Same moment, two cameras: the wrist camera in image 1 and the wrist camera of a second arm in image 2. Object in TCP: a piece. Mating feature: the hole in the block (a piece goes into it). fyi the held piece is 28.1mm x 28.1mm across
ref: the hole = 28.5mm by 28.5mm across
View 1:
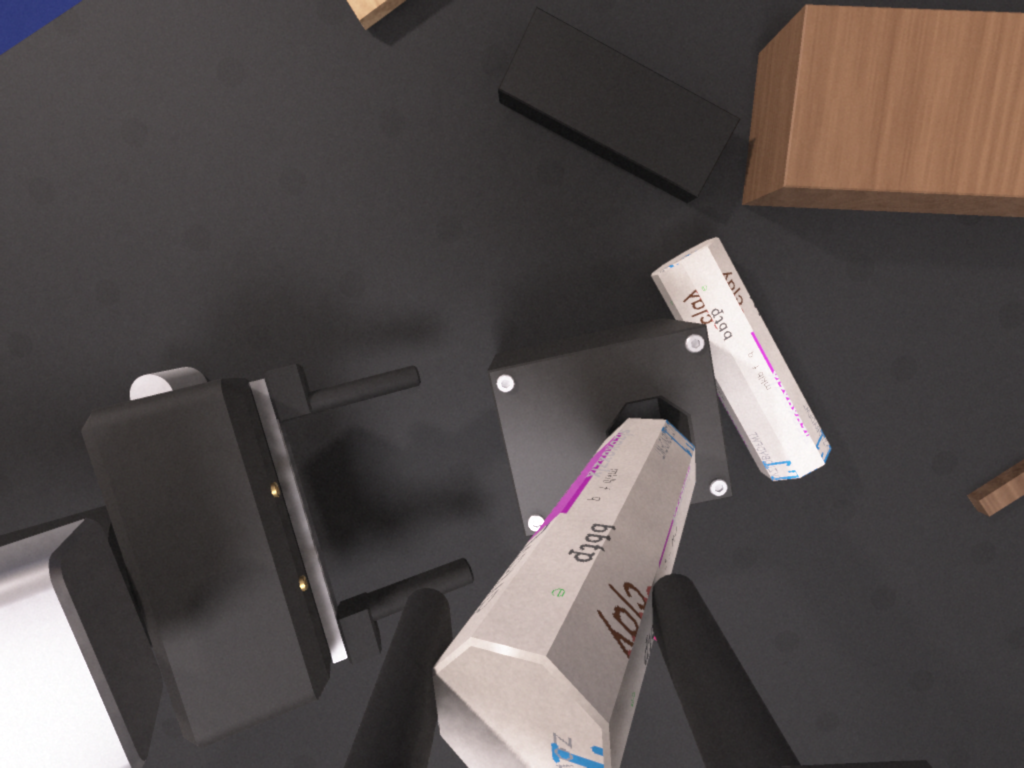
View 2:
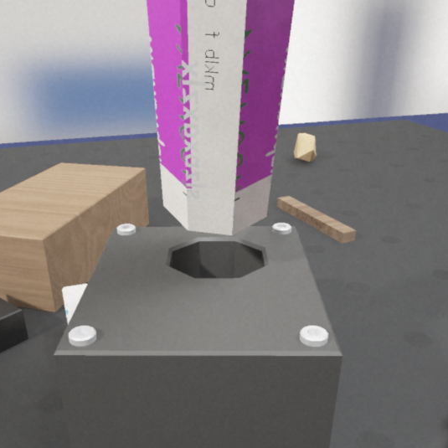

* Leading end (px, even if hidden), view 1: x=649, y=460
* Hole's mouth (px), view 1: x=650, y=440
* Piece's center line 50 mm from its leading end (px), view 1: x=609, y=539
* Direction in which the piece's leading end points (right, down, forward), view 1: [0.42, -0.25, 0.87]
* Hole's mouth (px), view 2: x=217, y=255
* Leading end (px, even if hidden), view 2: x=217, y=198
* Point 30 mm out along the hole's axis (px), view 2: x=216, y=156
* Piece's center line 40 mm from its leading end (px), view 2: x=221, y=58
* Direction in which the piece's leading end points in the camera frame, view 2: [0.01, 0.59, 0.81]
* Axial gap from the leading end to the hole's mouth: 19.7 mm
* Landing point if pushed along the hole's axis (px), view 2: x=217, y=263
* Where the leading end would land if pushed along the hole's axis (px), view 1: x=636, y=443
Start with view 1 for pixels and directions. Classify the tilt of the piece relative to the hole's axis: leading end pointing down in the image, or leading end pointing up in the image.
Up
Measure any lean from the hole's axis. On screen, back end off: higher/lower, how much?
Lower, 6°
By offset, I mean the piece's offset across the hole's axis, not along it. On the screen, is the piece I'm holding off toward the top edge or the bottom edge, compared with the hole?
bottom
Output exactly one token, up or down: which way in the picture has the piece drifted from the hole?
down
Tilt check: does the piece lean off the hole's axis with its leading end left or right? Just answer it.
Right
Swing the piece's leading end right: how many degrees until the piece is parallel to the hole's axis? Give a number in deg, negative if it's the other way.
-23
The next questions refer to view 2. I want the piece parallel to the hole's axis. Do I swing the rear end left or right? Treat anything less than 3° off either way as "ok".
ok
